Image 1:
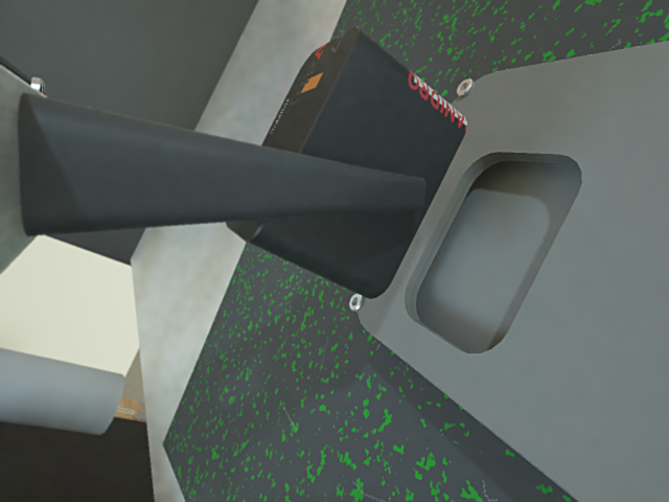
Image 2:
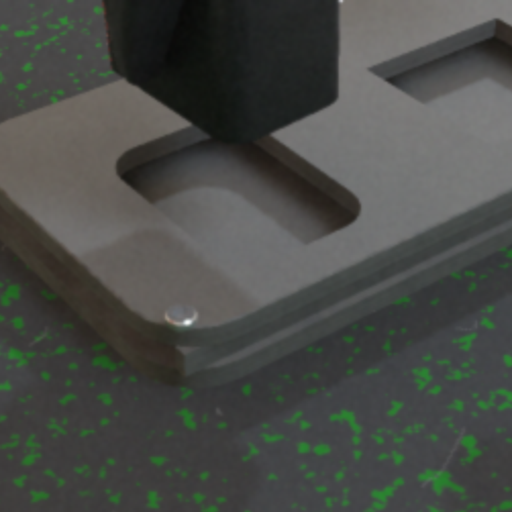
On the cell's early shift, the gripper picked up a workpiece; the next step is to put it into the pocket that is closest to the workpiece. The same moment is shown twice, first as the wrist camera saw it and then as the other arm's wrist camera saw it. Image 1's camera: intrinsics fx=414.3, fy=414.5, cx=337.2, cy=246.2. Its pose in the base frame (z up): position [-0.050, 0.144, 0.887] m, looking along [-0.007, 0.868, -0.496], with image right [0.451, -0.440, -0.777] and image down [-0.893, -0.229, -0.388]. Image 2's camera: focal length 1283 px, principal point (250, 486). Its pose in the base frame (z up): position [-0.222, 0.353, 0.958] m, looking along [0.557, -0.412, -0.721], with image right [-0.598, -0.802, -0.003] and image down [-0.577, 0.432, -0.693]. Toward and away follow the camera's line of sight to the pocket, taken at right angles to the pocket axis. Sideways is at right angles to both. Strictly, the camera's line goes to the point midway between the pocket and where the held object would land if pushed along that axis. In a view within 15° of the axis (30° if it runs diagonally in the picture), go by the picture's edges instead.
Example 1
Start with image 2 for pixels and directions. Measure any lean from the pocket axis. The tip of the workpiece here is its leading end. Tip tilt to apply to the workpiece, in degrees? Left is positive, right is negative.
+2°
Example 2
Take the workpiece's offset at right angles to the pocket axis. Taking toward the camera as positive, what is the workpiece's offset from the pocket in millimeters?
4.5 mm
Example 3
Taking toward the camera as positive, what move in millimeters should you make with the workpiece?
-4.5 mm
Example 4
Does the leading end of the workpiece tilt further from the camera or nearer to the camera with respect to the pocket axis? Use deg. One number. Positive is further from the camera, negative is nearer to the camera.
1
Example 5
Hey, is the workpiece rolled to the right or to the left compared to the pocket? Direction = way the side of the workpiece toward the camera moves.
Right
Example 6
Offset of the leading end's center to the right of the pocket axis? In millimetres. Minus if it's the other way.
-2.4
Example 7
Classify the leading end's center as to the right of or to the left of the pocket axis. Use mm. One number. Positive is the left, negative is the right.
2.4
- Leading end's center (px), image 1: (391, 202)
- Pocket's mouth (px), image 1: (480, 243)
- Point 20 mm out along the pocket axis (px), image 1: (427, 209)
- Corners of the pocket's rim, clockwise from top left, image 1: (474, 150), (597, 155), (489, 369), (394, 308)
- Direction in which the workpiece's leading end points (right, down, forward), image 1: [0.79, 0.41, 0.46]
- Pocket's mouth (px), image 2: (235, 185)
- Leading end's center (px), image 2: (221, 80)
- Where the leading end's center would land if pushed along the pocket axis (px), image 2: (224, 197)
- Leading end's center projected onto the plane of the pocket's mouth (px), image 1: (463, 247)
